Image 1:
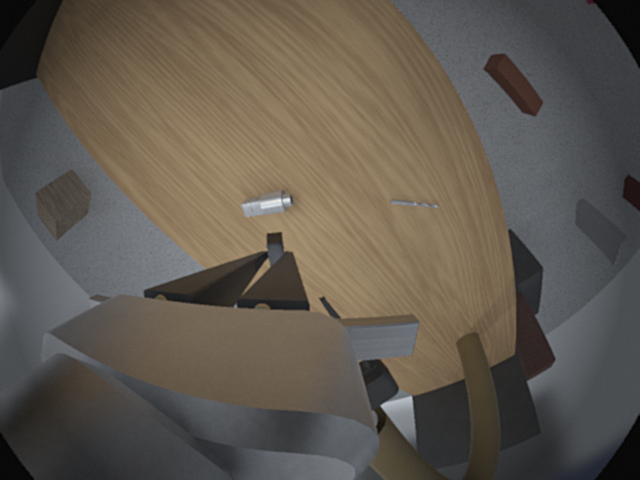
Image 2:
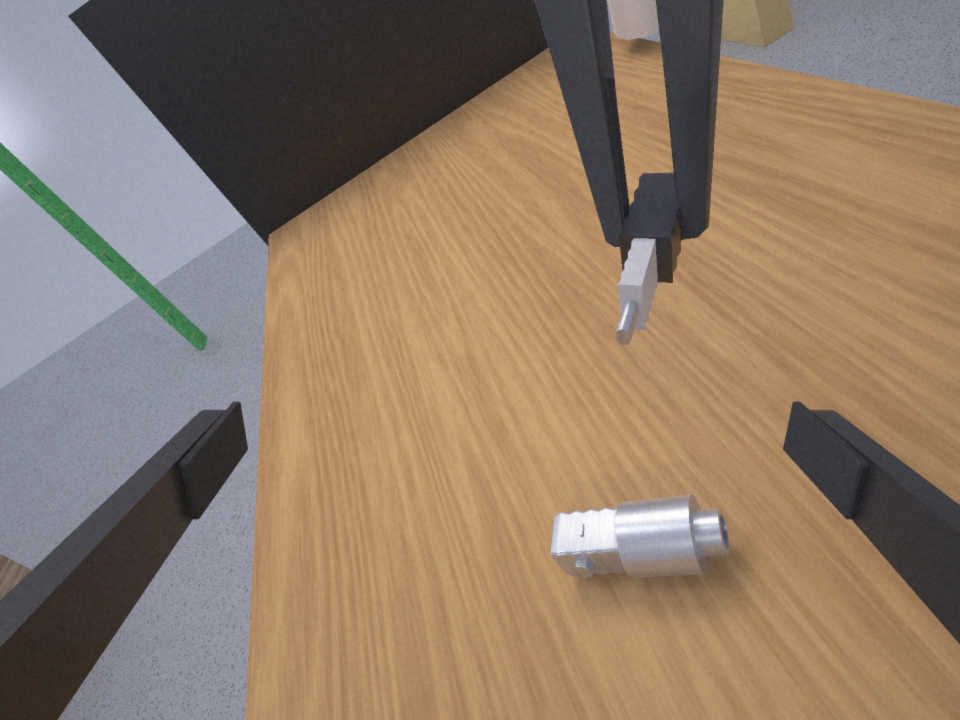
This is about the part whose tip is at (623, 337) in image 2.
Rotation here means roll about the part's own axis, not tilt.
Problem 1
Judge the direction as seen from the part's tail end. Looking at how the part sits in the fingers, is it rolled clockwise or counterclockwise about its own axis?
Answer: Counterclockwise
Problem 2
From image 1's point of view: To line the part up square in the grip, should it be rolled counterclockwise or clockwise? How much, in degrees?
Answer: 10.3° clockwise
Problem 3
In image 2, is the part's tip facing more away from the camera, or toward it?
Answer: Toward
